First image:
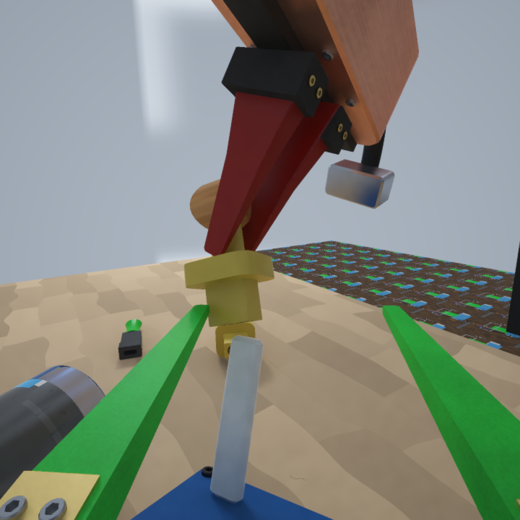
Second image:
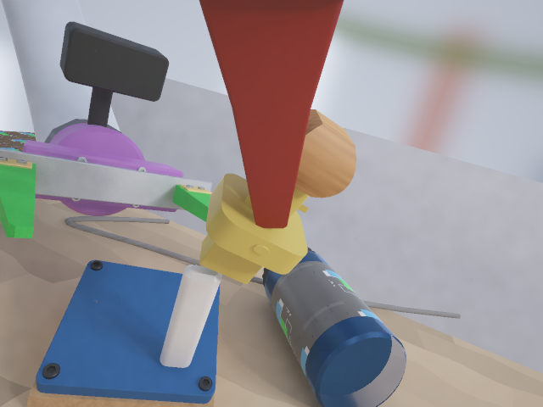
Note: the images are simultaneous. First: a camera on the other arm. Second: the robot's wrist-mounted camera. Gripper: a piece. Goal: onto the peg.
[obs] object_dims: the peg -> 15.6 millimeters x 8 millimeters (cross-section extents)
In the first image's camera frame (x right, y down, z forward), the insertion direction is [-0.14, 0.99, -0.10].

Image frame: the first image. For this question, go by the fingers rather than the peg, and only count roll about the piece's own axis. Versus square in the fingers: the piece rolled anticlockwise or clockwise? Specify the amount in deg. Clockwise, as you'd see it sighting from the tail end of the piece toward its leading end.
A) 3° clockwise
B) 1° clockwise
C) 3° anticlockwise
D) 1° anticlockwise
C
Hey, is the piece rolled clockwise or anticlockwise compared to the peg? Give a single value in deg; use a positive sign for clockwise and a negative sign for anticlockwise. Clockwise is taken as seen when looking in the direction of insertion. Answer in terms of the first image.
2
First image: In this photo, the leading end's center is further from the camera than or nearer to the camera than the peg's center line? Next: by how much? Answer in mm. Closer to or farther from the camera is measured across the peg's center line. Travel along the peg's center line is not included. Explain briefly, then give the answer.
The first image: leading end at [236, 323], peg at [248, 337]
The second image: leading end at [224, 262], peg at [204, 270]
Let g be the gap along the axis, d the offset away from the first image's camera, and s the offset to the right in the first image
s ≈ -6.4 mm
In the first image it looks 5.6 mm out along the axis: 0.99 g + 0.13 d = 5.6
In the second image it looks 4.9 mm out along the axis: 0.69 g - 0.58 d - 0.43 s = 4.9
Solving: g = 5.3 mm, d = 2.6 mm
Answer: 2.6 mm further
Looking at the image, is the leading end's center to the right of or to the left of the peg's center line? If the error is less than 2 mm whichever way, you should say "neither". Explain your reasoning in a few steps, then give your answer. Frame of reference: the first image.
Leading end at [236, 323], peg at [248, 337]
Gap along the axis ≈ 5.3 mm
Pushed straight on, it lands at [234, 334]
Its miss has a component of 14.0 px to the left
Scale that way ≈ 2.17 px/mm
Offset = 14.0 / 2.17 = 6.5 mm
Answer: left
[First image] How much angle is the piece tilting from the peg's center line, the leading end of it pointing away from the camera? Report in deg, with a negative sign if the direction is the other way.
-6
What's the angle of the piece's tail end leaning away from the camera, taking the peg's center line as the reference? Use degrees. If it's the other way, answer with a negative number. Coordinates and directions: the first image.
6
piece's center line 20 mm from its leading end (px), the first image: [231, 281]
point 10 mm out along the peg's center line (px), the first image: [251, 315]
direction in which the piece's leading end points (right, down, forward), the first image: [0.13, 0.97, -0.20]
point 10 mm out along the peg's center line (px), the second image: [209, 252]
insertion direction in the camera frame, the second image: [-0.32, 0.78, 0.54]
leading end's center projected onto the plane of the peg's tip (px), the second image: [221, 271]
